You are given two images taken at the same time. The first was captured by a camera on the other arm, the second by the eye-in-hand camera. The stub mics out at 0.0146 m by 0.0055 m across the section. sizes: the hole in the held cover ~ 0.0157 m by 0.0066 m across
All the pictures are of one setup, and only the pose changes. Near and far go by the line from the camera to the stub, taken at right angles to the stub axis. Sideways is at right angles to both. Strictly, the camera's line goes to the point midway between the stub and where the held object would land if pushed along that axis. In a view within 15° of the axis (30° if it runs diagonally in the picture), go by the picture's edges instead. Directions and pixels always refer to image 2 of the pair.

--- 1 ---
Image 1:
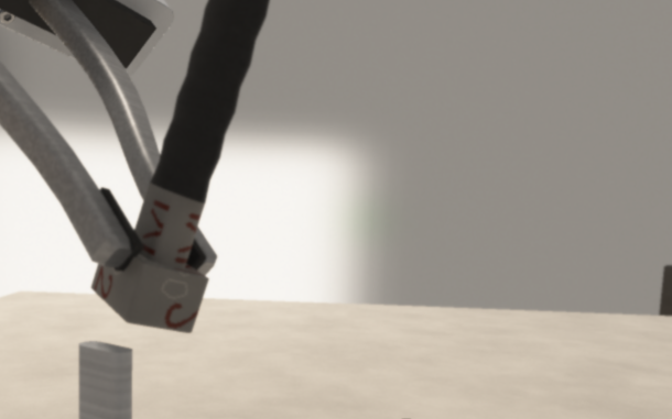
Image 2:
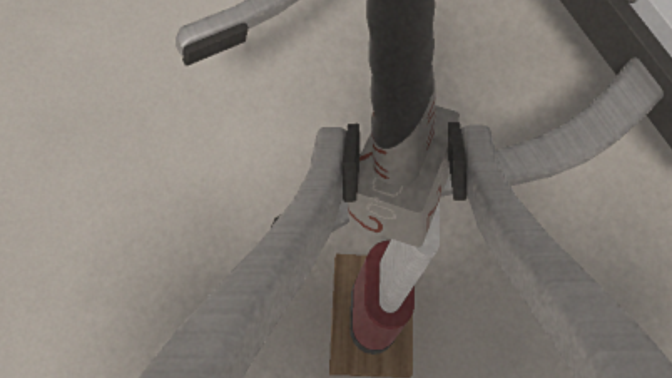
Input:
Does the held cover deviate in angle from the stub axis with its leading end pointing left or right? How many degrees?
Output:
15 degrees right
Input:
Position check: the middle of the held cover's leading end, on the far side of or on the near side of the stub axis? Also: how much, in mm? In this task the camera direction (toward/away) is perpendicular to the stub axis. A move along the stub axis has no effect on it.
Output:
1.1 mm to the far side
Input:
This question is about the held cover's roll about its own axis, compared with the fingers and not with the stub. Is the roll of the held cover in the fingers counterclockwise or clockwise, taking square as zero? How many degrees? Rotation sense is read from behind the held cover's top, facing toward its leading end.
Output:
21 degrees clockwise
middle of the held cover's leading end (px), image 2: [405, 185]
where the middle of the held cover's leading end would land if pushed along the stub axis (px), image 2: [399, 198]

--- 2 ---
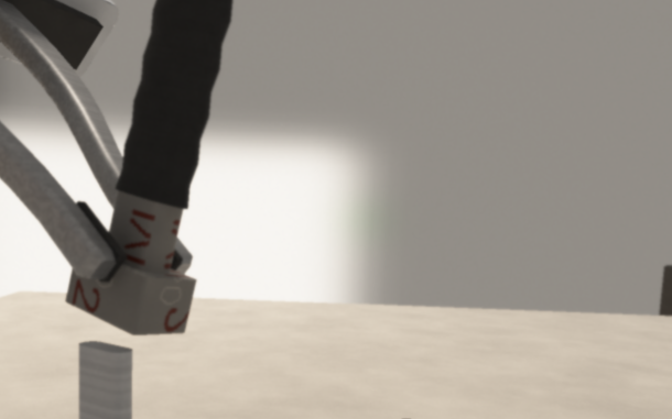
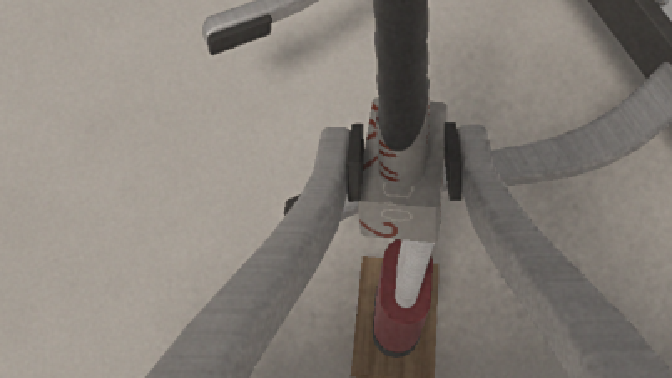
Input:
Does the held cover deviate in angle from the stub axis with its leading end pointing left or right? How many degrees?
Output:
8 degrees right
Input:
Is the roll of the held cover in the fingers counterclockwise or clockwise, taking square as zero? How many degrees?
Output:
7 degrees clockwise
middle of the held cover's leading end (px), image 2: [404, 185]
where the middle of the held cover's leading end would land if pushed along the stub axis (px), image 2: [402, 196]

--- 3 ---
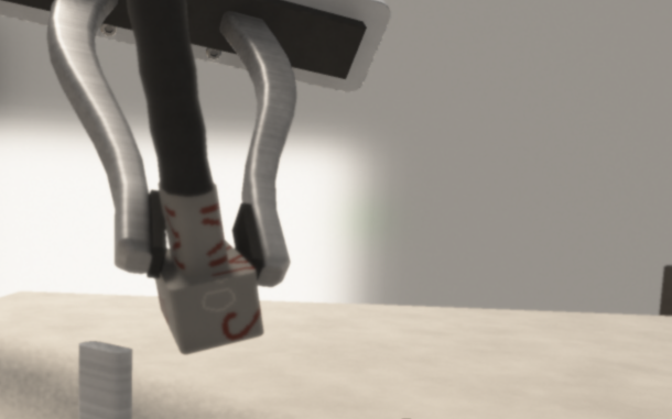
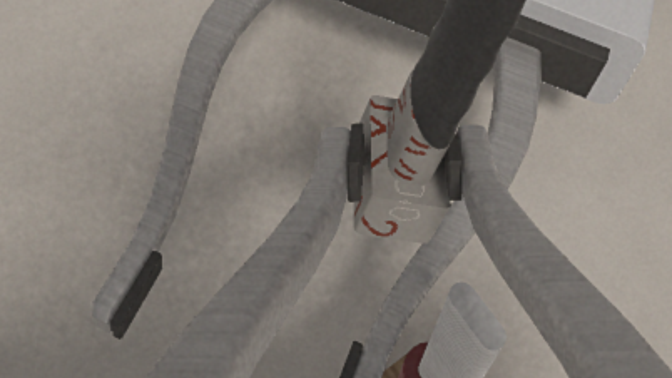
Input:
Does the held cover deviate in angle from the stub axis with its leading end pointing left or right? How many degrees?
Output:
8 degrees left
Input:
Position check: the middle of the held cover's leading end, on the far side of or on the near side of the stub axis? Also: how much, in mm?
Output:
14.7 mm to the far side
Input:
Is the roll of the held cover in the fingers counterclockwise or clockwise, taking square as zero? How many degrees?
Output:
2 degrees counterclockwise
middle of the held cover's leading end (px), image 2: [389, 185]
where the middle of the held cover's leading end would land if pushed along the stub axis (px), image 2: [386, 204]

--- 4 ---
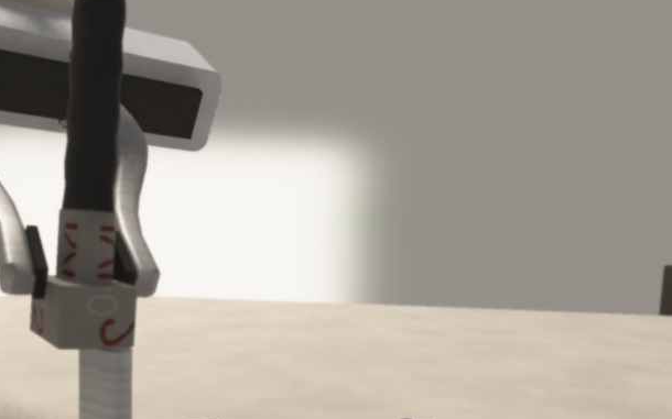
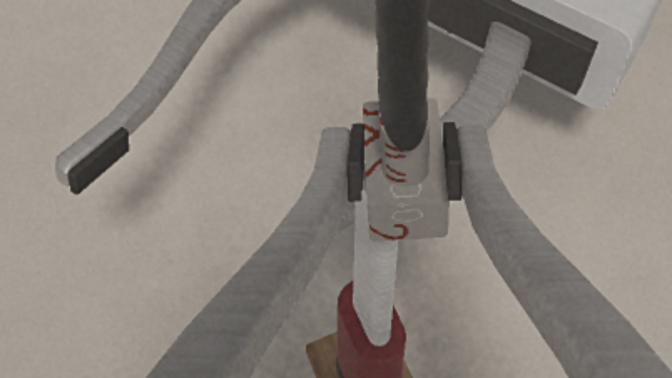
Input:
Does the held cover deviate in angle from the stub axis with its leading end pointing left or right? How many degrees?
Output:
3 degrees right
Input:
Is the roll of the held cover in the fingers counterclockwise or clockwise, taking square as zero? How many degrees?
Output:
3 degrees counterclockwise
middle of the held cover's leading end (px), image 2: [404, 185]
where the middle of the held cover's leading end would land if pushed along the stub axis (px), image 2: [404, 191]
